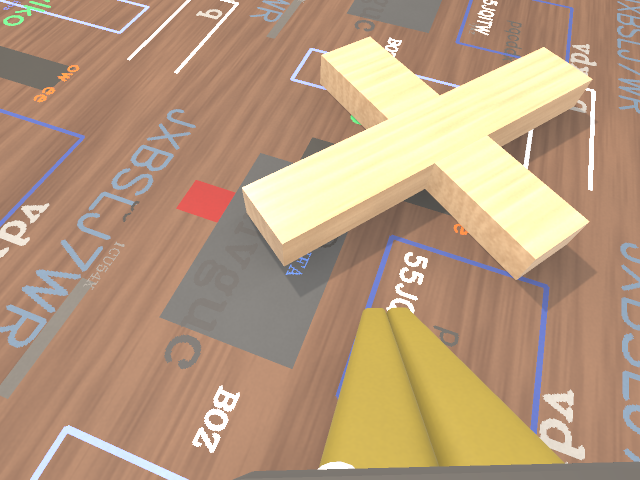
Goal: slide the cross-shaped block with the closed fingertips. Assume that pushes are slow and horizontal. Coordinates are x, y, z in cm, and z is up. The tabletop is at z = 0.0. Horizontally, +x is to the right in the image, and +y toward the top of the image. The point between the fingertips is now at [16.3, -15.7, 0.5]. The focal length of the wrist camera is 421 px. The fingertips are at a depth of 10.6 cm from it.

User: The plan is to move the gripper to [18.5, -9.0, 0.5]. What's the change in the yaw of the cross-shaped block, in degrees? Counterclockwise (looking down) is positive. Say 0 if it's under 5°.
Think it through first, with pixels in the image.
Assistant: The push goes from [384, 326] to [432, 137].
In the image, it goes mostly up.
The center of mass is at [432, 141].
The push's line passes through the center of mass.
Pushing up, through the center of mass, slides it with almost no turn.
Answer: 0
